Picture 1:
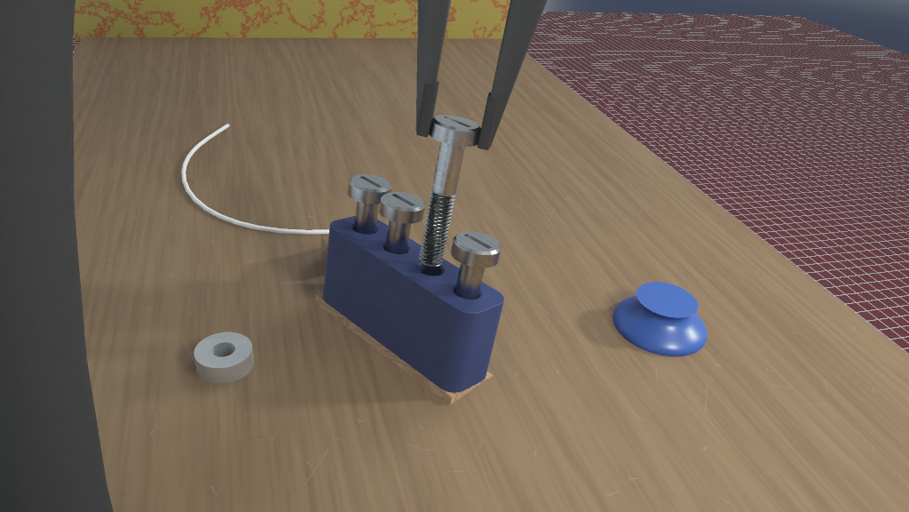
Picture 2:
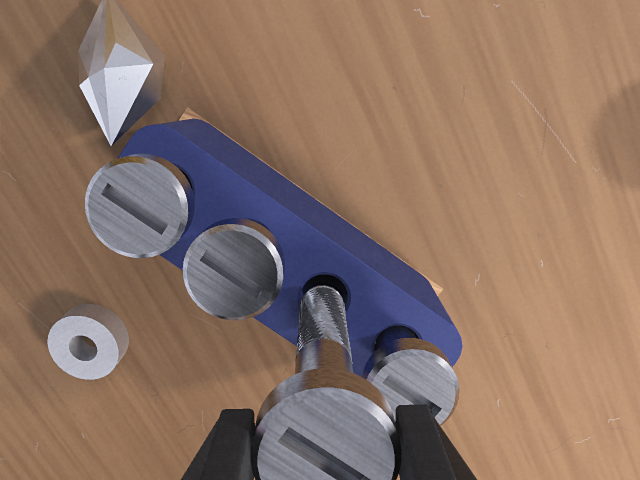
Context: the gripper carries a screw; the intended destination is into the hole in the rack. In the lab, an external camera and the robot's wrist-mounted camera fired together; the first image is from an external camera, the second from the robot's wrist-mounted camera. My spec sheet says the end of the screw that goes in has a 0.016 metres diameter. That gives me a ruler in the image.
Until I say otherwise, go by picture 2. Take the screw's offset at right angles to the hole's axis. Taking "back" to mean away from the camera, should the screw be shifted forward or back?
forward

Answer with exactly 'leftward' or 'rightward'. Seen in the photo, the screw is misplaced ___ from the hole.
leftward

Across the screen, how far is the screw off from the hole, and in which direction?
0.7 mm to the left
